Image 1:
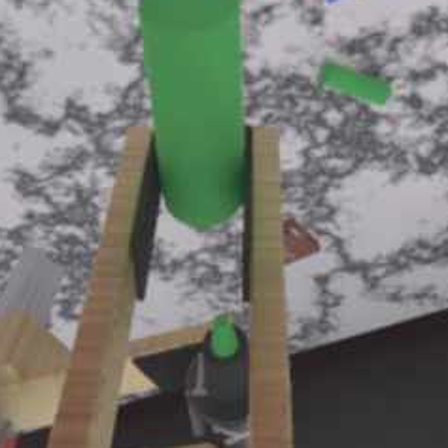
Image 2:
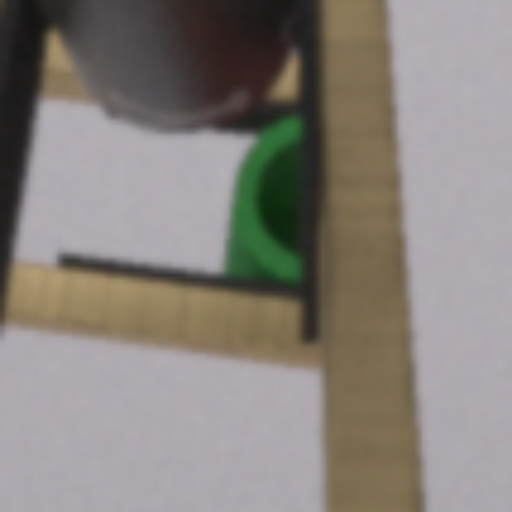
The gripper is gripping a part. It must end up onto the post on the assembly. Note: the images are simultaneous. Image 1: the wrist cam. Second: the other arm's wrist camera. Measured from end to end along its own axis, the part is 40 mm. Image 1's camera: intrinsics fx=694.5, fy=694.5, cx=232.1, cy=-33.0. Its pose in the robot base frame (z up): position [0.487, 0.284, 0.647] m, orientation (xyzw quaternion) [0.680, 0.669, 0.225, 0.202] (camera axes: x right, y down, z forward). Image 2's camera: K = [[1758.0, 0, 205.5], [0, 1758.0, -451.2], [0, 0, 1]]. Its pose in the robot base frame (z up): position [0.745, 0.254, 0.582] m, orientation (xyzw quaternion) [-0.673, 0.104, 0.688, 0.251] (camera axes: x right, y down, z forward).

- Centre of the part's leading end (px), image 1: (204, 192)
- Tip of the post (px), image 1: (220, 320)
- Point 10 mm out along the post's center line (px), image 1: (214, 280)
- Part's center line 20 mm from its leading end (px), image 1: (197, 107)
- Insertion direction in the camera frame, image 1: [0.10, 0.89, 0.44]
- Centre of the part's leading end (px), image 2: (313, 197)
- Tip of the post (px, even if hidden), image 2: (207, 92)
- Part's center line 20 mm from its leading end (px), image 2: (299, 237)
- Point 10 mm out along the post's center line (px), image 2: (220, 133)
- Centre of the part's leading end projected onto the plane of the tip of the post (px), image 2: (295, 112)
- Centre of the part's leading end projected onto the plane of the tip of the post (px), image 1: (218, 286)
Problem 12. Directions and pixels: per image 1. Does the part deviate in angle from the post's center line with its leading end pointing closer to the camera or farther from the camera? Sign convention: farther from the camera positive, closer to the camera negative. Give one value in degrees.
8
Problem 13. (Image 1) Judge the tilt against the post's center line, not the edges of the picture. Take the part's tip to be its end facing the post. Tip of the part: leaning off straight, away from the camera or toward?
Away
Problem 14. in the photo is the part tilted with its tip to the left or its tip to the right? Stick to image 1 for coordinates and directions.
left
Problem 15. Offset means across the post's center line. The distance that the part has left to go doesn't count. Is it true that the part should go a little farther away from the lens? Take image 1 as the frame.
No
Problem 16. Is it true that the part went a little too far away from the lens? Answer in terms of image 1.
Yes
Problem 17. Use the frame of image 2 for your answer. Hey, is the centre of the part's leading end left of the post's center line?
No
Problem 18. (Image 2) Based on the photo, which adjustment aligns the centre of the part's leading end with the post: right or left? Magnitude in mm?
6 mm left
